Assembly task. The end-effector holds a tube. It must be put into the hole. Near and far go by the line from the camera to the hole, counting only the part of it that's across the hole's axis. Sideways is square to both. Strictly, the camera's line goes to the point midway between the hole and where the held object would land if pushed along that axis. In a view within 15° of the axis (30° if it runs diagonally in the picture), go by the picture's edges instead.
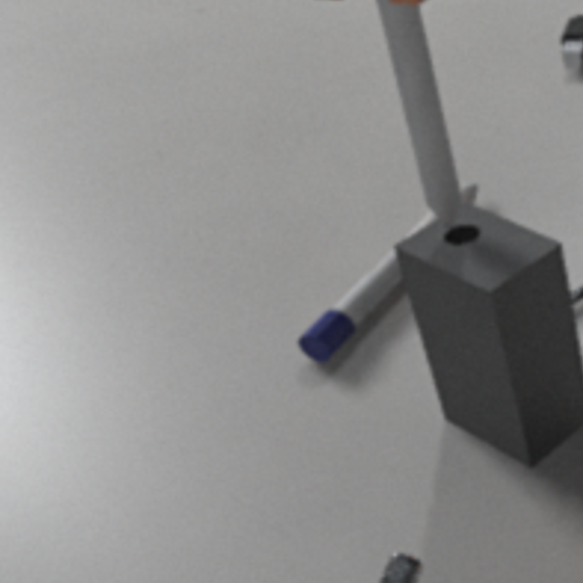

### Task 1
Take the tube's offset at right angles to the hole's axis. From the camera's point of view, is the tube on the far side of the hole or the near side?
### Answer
The far side

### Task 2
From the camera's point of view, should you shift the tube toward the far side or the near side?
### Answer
The near side

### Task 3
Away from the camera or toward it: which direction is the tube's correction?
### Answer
Toward the camera.

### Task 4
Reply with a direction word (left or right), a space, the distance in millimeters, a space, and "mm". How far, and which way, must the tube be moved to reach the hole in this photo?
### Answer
right 2 mm
